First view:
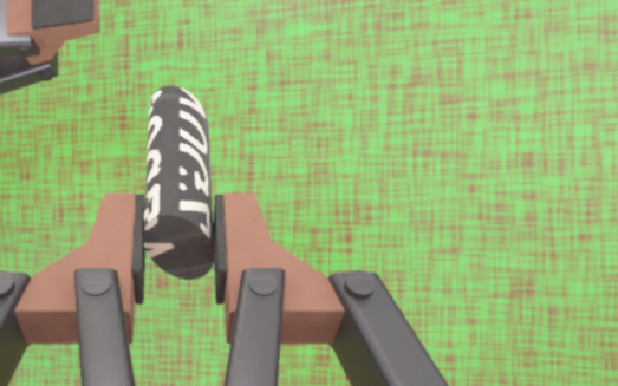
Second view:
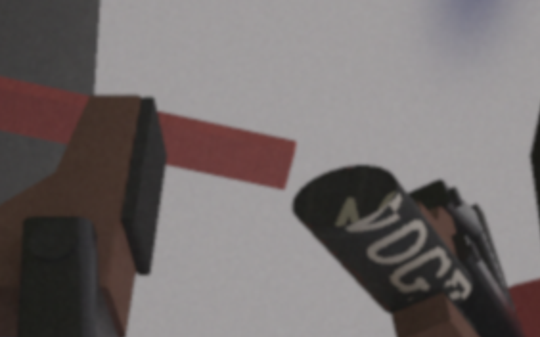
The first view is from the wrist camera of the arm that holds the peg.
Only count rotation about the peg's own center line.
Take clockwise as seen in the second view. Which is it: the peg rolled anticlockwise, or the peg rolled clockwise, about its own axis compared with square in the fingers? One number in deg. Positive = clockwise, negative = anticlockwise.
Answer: 18

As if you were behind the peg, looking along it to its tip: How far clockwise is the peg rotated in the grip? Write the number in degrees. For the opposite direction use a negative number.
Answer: -18

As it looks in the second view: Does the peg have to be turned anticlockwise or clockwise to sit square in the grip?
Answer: Anticlockwise
